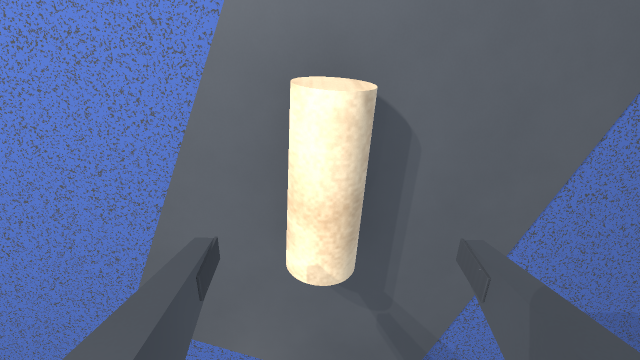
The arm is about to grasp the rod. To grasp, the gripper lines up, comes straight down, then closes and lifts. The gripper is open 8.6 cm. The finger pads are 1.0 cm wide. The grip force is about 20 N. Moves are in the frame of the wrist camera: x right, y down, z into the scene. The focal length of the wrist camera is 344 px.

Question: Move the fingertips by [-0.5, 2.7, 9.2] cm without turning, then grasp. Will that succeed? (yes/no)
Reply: no

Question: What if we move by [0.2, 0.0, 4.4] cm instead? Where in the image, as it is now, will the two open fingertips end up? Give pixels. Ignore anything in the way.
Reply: [249, 229] and [426, 231]

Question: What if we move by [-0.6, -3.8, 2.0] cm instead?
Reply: [218, 146] and [424, 149]

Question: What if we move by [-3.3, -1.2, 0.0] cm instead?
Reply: [126, 213] and [366, 215]

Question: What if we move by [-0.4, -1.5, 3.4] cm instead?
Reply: [232, 200] and [420, 202]

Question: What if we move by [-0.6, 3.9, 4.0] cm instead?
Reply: [230, 313] and [411, 313]

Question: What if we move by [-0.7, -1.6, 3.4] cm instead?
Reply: [225, 198] and [413, 200]

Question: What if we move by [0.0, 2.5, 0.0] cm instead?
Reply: [220, 318] and [458, 319]
